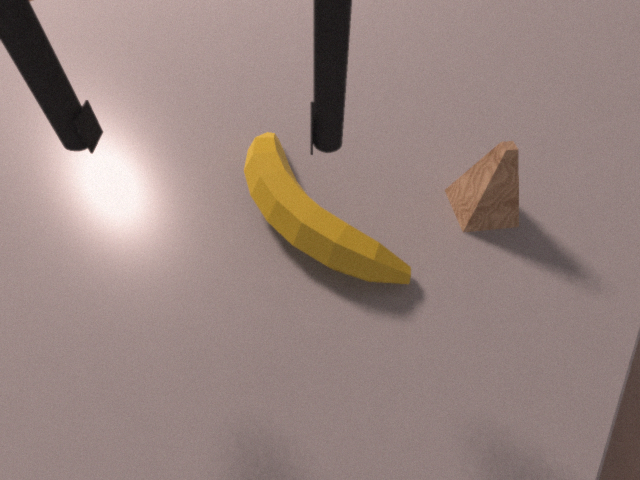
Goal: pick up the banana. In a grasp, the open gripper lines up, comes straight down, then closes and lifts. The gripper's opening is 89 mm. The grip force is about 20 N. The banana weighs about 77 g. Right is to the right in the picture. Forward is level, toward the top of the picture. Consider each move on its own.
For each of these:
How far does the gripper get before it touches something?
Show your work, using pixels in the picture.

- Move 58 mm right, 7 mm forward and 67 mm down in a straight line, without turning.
Path of the gripper's tip: [205, 143] to [336, 232]
Height above the table: 92 mm to 25 mm
Nothing is in the way.
Answer: All the way

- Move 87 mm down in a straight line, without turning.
Path of the gripper's tip: [205, 143] to [235, 261]
Height above the table: 92 mm to 5 mm
After 66 mm, a finger hits the banana at [312, 229].
Answer: About 66 mm

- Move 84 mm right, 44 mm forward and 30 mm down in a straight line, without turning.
Path of the gripper's tip: [205, 143] to [385, 135]
Height above the table: 92 mm to 62 mm
Nothing is in the way.
Answer: All the way

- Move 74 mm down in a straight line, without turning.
Path of the gripper's tip: [205, 143] to [231, 248]
Height above the table: 92 mm to 18 mm
After 65 mm, a finger hits the banana at [312, 229].
Answer: About 65 mm

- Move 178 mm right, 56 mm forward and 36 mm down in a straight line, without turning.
Path of the gripper's tip: [205, 143] to [544, 133]
Height above the table: 92 mm to 56 mm
Nothing is in the way.
Answer: All the way
